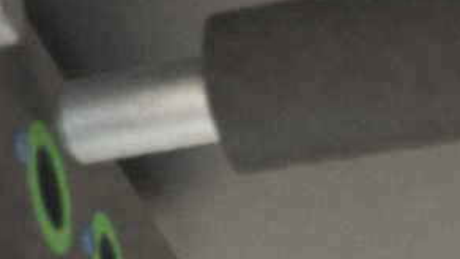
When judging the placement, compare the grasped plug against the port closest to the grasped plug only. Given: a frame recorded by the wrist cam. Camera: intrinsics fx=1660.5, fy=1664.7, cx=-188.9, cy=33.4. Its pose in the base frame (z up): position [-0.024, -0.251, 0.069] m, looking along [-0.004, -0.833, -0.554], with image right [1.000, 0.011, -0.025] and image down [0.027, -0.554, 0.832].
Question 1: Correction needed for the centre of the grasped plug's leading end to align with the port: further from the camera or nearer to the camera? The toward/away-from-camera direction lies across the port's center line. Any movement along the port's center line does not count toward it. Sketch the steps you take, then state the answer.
Tip at [66, 123], port at [49, 186]
Gap along the axis ≈ 1.5 mm
Pushed straight in, it lands at [44, 128]
Its miss has a component of 7.8 px further from the camera
Scale that way ≈ 3.85 px/mm
Offset = 7.8 / 3.85 = 2.0 mm
Answer: nearer
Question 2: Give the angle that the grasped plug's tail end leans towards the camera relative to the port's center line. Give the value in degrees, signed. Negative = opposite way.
7
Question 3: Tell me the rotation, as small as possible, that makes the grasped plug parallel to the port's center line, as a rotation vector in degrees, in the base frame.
[-2, 4, -5]
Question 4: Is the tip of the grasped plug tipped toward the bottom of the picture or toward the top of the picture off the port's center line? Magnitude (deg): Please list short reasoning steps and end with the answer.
Tip at [66, 123]
20 mm back along its center line: [376, 68]
If it were straight, that would be at [378, 59]
The difference has a component of 8.6 px toward the bottom of the picture
At about 16.54 px/mm, that's 8.6 / 16.54 = 0.5 mm
Its tail end leans asin(0.5 / 20) = 1° that way, so its tip points toward the top of the picture
Answer: up, 1°
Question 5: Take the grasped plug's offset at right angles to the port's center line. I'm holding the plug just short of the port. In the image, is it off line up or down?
up
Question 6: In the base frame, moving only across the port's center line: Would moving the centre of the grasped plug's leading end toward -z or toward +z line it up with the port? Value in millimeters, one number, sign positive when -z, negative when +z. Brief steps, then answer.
Move toward the bottom of the picture ≈ 3.8 mm, along [0.22, -0.46, 0.86]
Move further from the camera ≈ -2.0 mm, along [0.38, -0.78, -0.51]
z: 3.8 × 0.86 + -2.0 × -0.51 = 4.3 mm
Answer: -4.3
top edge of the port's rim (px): [40, 142]
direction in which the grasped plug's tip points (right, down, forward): [-0.86, 0.19, 0.47]
